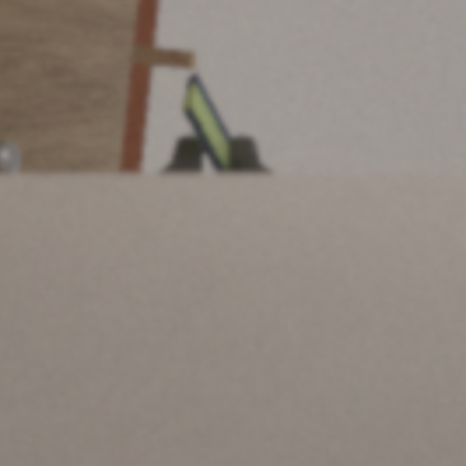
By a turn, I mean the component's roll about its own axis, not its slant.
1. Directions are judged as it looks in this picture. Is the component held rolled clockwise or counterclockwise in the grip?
counterclockwise

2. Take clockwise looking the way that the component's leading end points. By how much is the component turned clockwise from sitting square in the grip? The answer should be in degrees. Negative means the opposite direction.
-27

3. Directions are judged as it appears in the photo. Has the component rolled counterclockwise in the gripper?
yes
